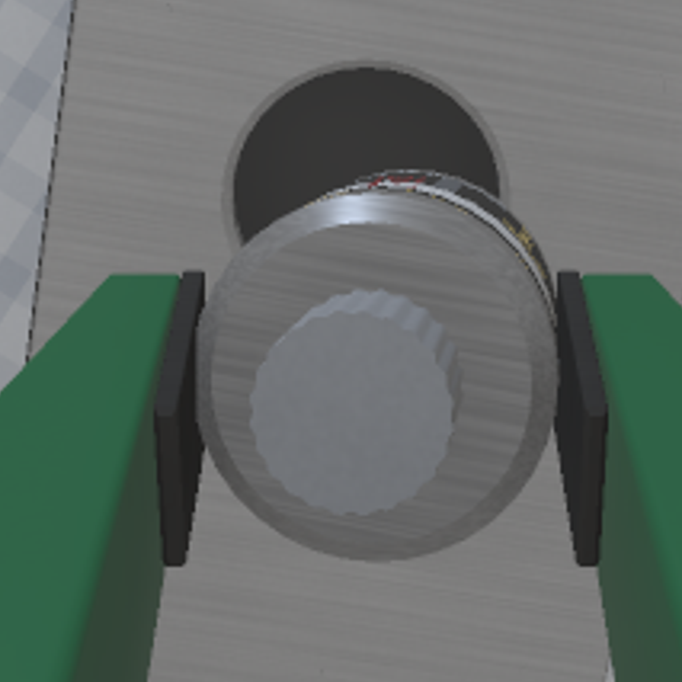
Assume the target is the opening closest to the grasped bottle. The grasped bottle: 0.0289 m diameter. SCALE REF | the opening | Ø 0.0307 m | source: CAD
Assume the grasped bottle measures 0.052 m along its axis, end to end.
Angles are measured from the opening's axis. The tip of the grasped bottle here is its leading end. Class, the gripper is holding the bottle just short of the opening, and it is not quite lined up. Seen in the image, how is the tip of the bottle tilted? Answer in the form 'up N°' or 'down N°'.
down 9.8°

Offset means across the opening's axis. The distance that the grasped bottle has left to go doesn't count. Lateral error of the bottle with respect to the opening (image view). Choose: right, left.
Right

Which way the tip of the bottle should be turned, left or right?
It should be turned to the left.

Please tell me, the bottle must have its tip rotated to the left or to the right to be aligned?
To the left.

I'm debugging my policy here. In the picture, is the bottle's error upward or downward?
Downward
